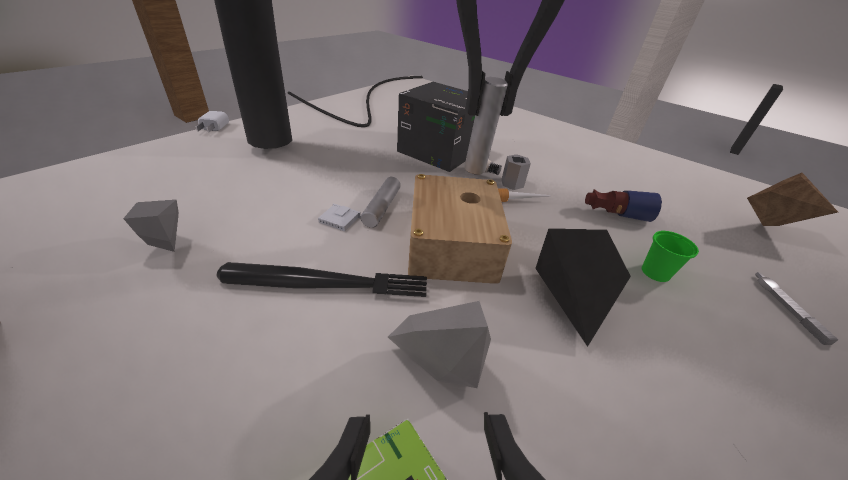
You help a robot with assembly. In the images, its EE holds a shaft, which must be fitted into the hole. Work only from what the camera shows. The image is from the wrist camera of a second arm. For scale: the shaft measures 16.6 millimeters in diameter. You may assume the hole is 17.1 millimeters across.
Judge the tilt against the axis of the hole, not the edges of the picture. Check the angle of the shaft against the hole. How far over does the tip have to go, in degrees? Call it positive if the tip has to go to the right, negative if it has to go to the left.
+2.5°
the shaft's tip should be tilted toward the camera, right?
yes
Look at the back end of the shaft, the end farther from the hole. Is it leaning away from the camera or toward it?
Toward it
